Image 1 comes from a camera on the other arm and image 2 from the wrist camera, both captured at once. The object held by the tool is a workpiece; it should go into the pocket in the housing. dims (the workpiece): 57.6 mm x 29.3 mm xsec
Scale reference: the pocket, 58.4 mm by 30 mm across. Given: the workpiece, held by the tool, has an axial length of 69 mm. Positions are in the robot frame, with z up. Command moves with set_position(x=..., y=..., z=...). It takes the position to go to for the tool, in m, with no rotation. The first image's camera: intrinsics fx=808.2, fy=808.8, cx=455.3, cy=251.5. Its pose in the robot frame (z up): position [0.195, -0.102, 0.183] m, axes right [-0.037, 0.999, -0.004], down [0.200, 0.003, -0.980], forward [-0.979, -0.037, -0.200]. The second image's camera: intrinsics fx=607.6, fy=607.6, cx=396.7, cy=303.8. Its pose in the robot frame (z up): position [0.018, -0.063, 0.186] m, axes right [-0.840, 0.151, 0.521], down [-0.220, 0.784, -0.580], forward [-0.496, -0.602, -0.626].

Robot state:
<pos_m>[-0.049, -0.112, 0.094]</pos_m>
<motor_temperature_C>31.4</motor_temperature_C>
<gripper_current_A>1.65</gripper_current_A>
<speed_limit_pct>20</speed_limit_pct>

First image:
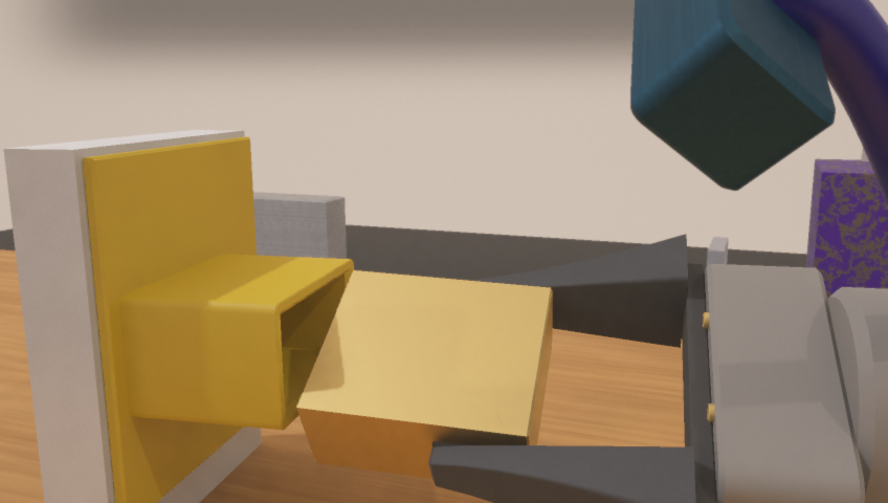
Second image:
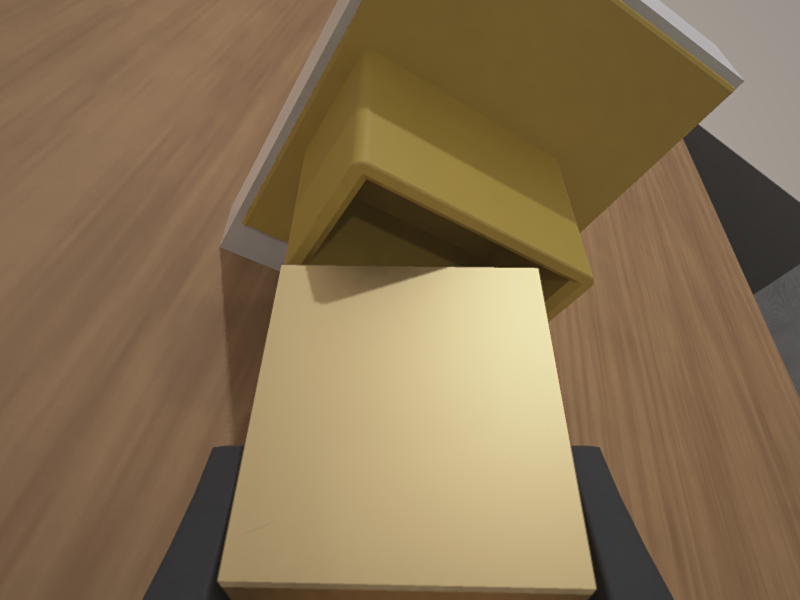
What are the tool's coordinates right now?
[-0.049, -0.112, 0.094]
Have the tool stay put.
set_position(x=-0.049, y=-0.112, z=0.094)
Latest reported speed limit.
20%
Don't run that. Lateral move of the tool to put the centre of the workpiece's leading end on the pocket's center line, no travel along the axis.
set_position(x=-0.054, y=-0.111, z=0.101)
